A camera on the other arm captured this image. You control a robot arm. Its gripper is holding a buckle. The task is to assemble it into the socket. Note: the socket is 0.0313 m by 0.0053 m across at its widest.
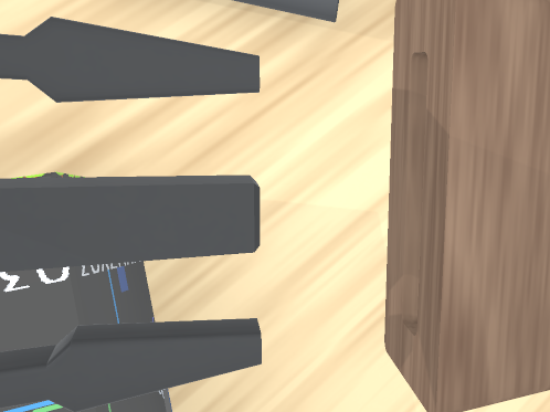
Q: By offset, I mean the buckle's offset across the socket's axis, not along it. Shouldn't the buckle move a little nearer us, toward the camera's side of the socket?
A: No

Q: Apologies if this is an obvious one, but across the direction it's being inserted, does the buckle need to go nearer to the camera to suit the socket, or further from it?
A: further

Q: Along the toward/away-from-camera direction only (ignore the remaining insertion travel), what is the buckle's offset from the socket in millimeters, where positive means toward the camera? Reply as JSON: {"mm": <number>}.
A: {"mm": 4.5}

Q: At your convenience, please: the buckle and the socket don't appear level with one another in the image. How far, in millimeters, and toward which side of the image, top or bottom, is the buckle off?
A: Toward the bottom, 0.9 mm

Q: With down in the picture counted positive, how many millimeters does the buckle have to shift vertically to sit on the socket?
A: -0.9 mm
